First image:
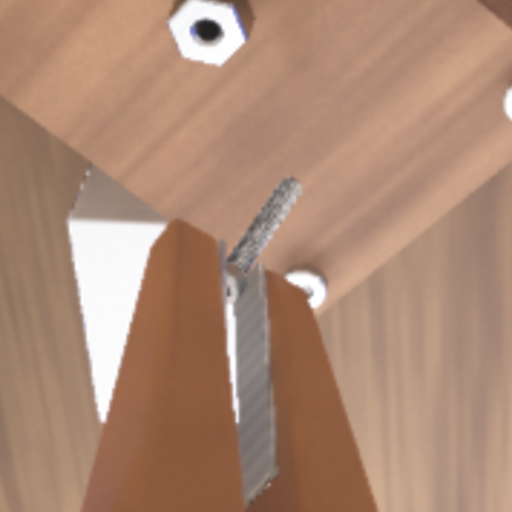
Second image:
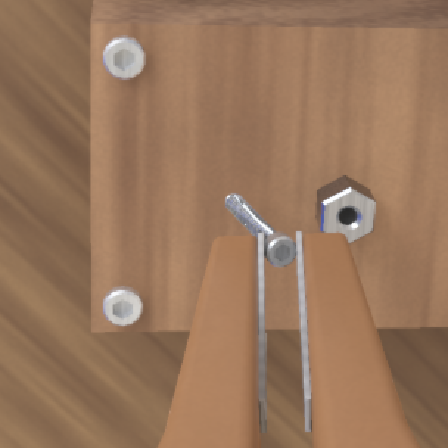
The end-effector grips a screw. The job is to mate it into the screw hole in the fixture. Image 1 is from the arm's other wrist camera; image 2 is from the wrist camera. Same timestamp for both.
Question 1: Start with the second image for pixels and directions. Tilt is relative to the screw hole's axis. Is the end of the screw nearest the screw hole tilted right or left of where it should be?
left
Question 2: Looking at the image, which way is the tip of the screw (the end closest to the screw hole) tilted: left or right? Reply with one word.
left
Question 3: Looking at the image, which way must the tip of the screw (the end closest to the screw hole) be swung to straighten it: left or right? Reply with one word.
right
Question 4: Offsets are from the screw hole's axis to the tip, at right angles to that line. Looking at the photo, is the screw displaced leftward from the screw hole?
Yes
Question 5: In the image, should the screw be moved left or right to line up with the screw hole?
Right
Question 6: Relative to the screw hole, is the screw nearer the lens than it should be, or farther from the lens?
Nearer
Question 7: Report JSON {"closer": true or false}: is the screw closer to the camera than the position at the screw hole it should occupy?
{"closer": true}
